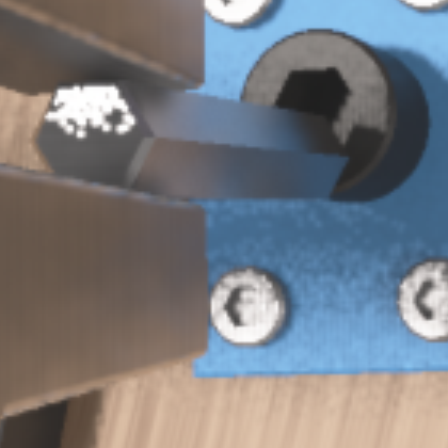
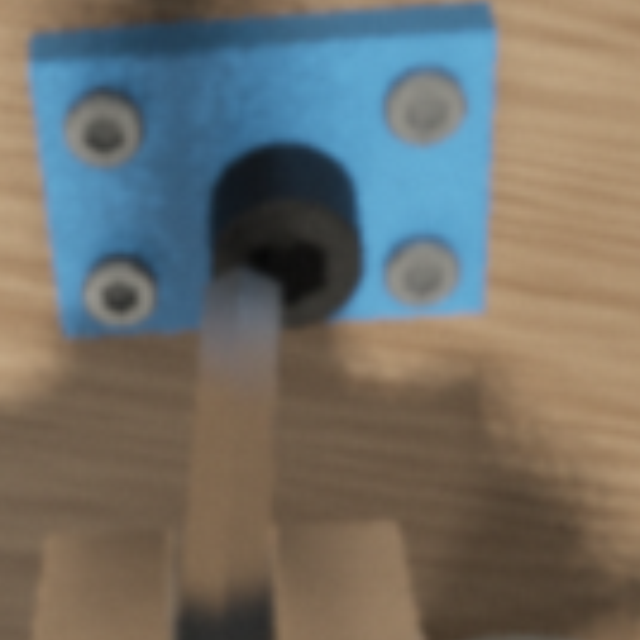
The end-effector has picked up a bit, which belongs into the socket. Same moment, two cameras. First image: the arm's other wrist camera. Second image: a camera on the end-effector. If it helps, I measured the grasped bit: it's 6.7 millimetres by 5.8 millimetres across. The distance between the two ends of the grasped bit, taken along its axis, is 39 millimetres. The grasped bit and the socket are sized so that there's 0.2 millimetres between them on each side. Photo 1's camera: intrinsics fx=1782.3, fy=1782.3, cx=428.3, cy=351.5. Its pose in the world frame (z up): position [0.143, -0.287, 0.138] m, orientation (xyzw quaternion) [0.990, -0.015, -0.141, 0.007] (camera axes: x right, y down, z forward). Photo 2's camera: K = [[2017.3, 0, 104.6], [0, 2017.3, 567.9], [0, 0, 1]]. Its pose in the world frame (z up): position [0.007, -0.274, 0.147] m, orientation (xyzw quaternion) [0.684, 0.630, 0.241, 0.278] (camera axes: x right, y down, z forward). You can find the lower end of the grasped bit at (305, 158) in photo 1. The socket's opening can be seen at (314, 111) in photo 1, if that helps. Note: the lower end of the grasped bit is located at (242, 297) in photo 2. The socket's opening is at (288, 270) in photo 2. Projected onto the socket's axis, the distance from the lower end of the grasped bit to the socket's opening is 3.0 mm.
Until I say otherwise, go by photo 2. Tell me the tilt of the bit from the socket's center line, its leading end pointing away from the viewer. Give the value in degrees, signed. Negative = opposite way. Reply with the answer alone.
-4
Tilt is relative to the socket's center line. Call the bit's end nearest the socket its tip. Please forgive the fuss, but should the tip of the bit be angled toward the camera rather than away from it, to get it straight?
No
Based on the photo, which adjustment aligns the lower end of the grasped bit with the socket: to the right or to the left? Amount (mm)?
right, 3.7 mm
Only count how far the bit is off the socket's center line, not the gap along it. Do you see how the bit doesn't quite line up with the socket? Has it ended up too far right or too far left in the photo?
It's ended up too far left.
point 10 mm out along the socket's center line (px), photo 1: (264, 95)
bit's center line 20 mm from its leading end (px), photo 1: (214, 150)
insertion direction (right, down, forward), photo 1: [0.28, -0.02, 0.96]
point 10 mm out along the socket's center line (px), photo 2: (294, 346)
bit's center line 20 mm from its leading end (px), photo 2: (233, 479)
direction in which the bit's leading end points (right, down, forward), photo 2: [0.08, -0.74, 0.67]
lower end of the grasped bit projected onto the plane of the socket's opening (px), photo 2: (241, 275)
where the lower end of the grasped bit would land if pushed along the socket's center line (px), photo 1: (319, 162)
